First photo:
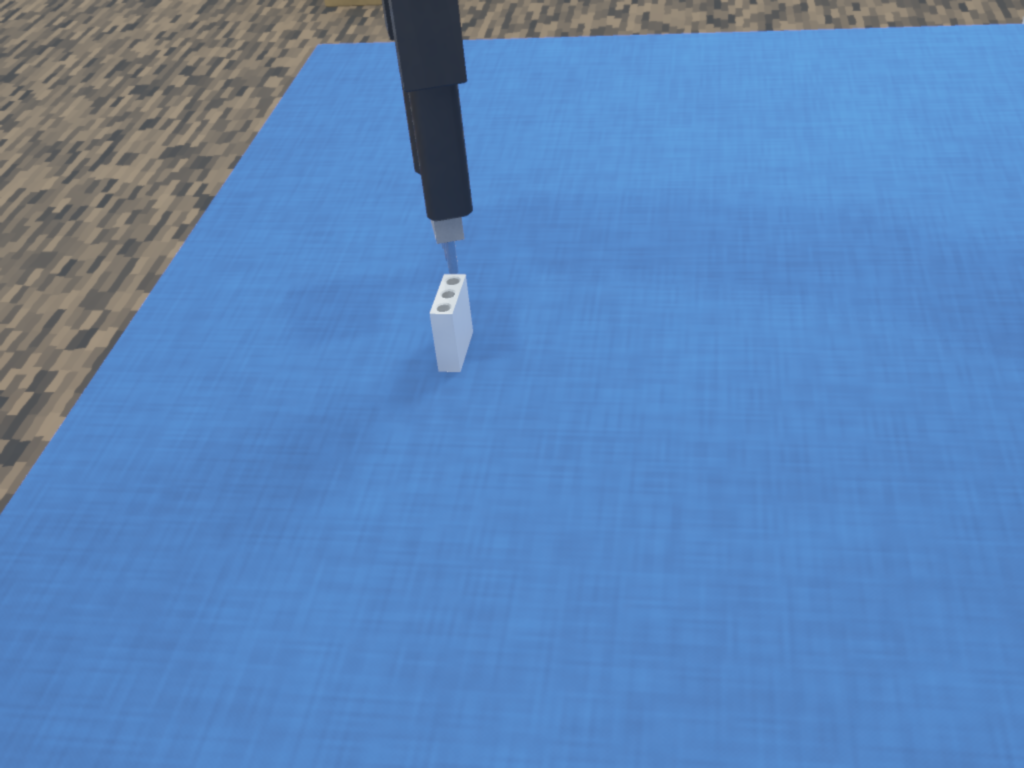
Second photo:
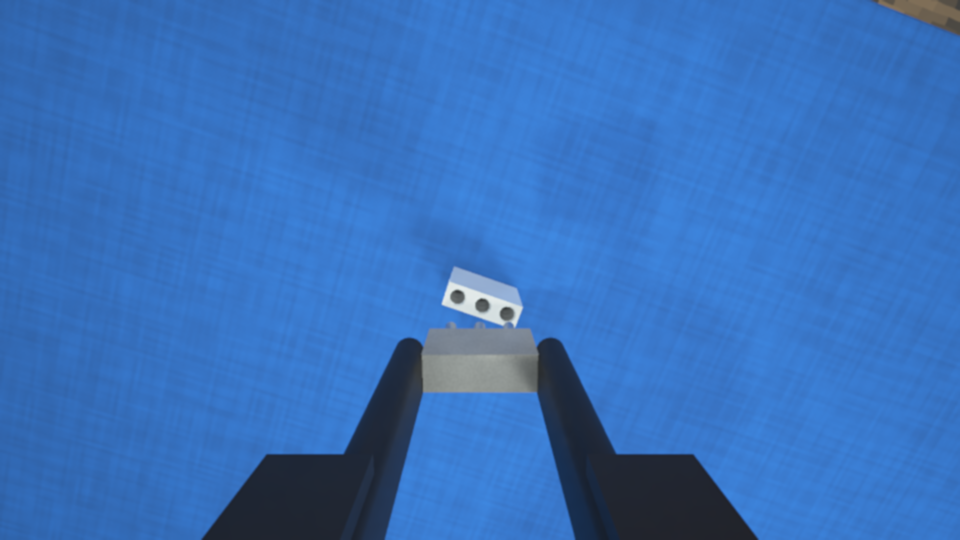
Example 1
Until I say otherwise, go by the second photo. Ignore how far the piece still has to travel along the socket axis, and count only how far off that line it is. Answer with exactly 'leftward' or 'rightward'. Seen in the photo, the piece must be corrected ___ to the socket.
rightward
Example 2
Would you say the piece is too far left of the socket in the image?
Yes
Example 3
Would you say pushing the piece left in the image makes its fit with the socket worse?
Yes
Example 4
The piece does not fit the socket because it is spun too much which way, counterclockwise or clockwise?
counterclockwise
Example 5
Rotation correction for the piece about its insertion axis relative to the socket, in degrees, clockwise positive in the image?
+20
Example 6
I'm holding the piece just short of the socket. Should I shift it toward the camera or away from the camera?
I should shift it toward the camera.
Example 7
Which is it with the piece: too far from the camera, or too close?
Too far from the camera, 3.3 mm.
